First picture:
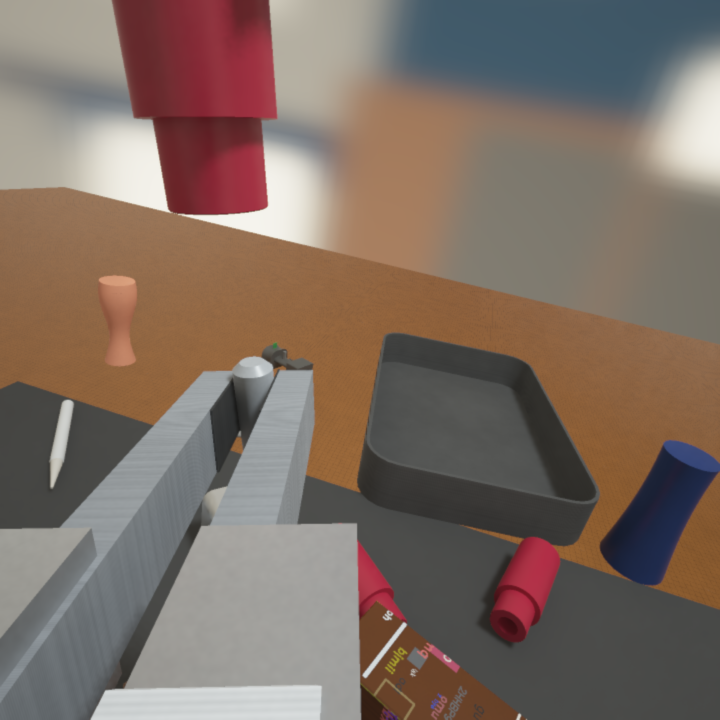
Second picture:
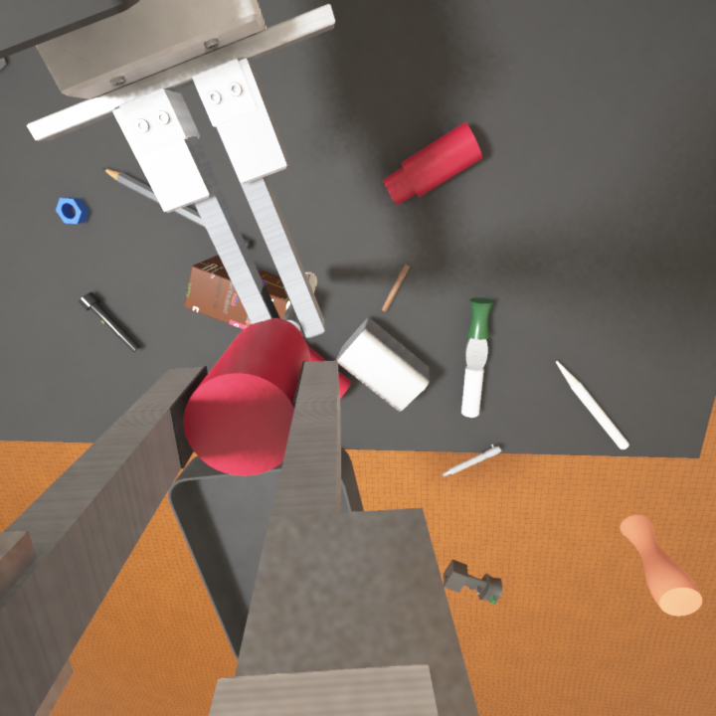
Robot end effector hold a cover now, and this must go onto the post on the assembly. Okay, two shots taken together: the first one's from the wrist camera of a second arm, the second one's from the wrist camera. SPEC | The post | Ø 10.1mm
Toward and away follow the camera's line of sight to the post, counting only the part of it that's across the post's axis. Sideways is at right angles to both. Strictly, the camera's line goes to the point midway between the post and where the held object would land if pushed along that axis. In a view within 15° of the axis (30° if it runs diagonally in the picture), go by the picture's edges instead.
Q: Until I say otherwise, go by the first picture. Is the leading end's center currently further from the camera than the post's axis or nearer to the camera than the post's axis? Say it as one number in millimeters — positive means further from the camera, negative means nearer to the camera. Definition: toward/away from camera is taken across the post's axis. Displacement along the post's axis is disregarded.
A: -4.6
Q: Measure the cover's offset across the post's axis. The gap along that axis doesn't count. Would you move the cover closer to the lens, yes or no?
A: No
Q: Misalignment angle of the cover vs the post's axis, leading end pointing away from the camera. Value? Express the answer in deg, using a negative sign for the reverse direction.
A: 0
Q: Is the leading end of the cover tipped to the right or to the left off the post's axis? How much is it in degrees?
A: 0°
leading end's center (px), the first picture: [219, 208]
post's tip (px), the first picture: [251, 361]
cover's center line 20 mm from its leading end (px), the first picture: [205, 97]
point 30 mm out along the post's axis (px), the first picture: [238, 241]
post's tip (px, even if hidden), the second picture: [288, 332]
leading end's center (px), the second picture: [277, 344]
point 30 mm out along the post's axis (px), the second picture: [280, 352]
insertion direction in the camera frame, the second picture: [-0.04, -0.32, 0.95]
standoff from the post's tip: 37.8 mm
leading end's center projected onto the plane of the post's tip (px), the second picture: [287, 320]
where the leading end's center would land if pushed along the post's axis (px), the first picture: [240, 371]
